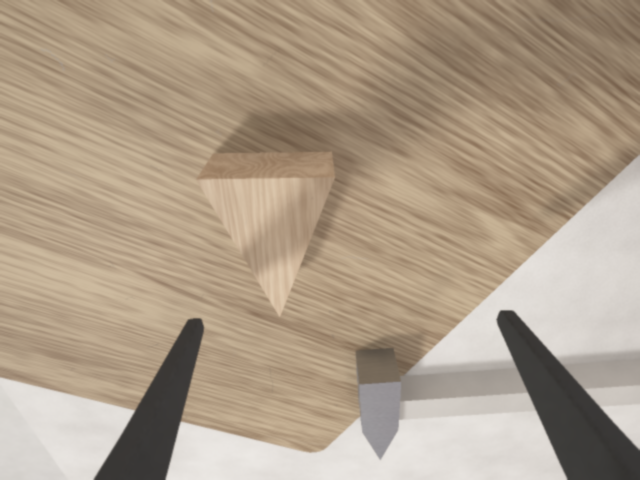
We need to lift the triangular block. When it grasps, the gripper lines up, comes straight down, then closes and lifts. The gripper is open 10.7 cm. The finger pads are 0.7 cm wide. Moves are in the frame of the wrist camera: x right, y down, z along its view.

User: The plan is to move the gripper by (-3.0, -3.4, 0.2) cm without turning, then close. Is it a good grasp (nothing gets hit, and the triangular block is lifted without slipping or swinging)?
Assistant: Yes.

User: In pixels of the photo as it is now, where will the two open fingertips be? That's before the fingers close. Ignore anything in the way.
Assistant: (123, 228) and (412, 220)

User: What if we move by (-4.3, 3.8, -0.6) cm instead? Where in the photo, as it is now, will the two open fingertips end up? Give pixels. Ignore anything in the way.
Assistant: (75, 435) and (382, 427)

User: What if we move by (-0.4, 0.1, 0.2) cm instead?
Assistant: (193, 324) and (482, 317)
